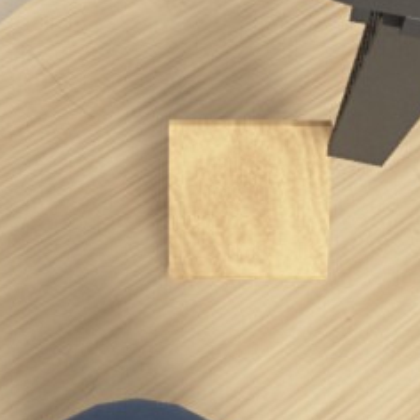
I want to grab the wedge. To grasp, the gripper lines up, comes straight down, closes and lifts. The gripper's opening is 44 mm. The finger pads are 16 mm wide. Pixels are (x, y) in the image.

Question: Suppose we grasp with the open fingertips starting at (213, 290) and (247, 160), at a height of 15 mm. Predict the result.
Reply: A finger hits the wedge on the way in.
